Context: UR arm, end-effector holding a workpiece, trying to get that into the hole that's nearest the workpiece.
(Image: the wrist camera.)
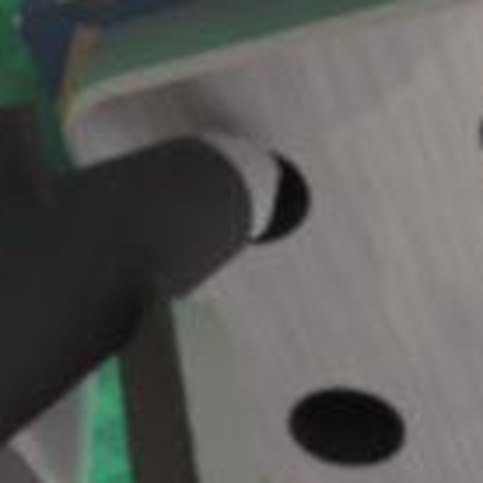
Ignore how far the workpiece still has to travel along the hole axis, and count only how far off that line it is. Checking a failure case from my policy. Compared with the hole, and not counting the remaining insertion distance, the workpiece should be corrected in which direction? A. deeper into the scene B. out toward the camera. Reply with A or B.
A
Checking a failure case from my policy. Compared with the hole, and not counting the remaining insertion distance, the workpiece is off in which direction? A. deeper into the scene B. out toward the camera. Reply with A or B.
B
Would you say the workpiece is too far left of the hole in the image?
No
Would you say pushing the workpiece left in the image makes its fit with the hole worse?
No
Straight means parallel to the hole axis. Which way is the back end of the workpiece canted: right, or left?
It's canted left.
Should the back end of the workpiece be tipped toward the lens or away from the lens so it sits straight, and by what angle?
Away from the lens, 11°
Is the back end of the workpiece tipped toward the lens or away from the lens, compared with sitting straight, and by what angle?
Toward the lens, 11°
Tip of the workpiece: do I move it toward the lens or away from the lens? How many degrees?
Toward the lens, 11°
